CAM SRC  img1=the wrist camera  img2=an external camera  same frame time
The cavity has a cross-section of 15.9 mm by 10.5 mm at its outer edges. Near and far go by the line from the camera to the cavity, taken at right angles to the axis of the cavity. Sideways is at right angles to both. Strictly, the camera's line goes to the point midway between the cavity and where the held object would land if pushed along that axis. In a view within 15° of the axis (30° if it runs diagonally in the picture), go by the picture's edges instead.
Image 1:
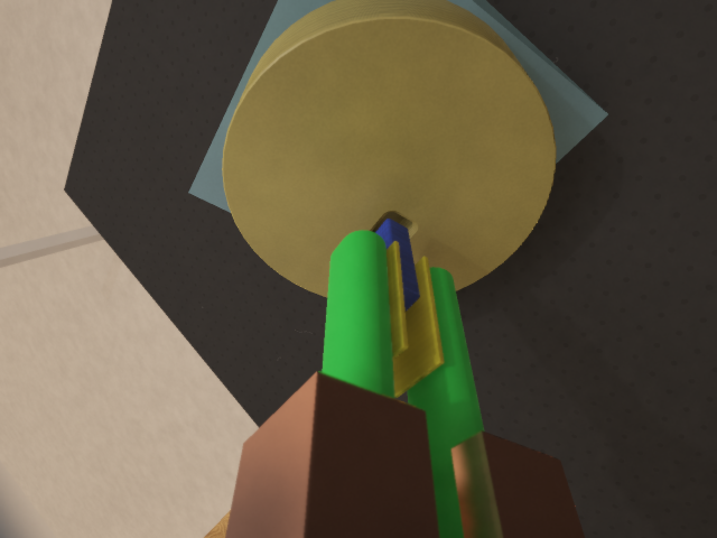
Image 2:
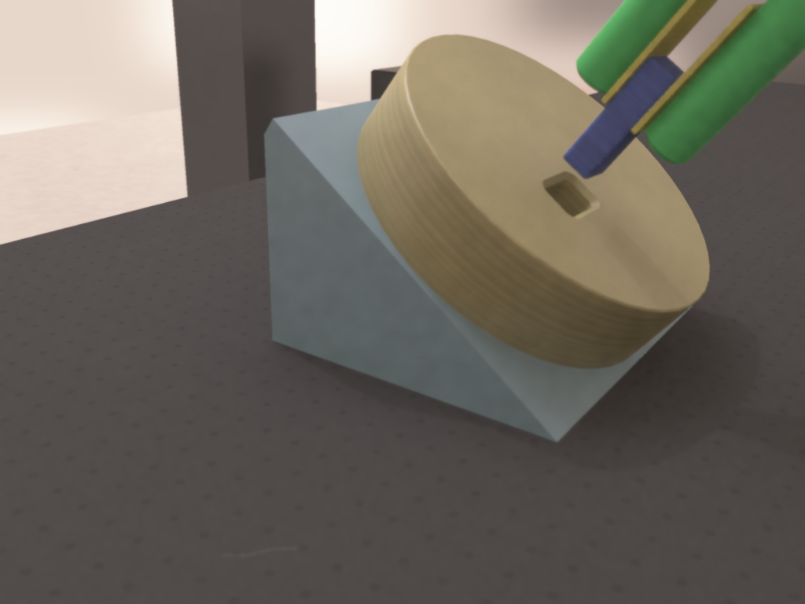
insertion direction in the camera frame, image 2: [-0.51, 0.60, 0.62]
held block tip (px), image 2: [582, 165]
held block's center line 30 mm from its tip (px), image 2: [665, 73]
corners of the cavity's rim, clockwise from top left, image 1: [390, 212], [415, 226], [388, 256], [363, 243]
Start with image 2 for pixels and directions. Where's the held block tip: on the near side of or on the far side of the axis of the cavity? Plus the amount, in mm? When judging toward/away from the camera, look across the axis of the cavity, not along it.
far side, 3.1 mm
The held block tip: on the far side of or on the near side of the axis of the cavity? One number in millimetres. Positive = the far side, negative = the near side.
3.1
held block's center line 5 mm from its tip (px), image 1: [387, 247]
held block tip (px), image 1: [386, 238]
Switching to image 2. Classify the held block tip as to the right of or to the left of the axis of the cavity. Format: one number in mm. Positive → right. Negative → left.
-3.0
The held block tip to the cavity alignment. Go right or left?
right
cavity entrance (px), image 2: [571, 194]
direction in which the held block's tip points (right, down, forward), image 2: [-0.53, 0.64, 0.56]
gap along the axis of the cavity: 6.6 mm
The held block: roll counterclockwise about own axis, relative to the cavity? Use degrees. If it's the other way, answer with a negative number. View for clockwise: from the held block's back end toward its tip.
0
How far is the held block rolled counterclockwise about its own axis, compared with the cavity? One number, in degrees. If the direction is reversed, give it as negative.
0
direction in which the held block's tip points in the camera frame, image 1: [-0.02, -0.64, 0.77]
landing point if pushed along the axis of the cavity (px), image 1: [385, 225]
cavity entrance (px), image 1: [389, 235]
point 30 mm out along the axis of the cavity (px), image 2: [651, 108]
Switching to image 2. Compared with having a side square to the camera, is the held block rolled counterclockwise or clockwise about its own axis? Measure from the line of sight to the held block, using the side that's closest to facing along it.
clockwise
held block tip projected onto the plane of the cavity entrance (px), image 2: [566, 182]
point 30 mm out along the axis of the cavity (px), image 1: [393, 299]
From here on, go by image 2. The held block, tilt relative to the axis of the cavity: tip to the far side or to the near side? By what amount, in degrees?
near side, 4°
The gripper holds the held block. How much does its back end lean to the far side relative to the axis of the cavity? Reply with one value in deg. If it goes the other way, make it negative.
4
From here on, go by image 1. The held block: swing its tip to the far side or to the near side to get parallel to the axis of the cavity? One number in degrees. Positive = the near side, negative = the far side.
4
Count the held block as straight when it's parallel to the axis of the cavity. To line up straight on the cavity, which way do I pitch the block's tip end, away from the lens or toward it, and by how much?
Toward the lens, 4°
